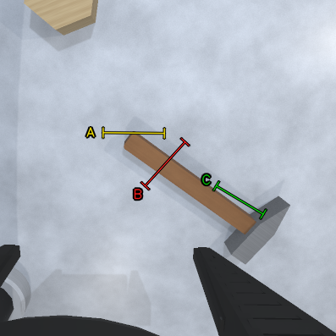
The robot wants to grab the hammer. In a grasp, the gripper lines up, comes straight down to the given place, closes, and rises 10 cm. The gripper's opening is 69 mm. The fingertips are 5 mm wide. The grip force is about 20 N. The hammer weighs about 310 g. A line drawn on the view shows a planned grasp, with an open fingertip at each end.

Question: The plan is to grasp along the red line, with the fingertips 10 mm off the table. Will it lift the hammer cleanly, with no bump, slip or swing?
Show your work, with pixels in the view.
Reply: Open fingertips: (145, 185) and (185, 142)
Way in: clear.
The fingers overlap it by 7 mm from their tips.
Width at the pads: 20 mm
Once gripped, the pads press on it head-on.
Weight: about 310 g
Center of mass: (246, 226), 127 mm horizontally from the middle of where it's gripped
That's more twist than the pads can resist.
Answer: No.
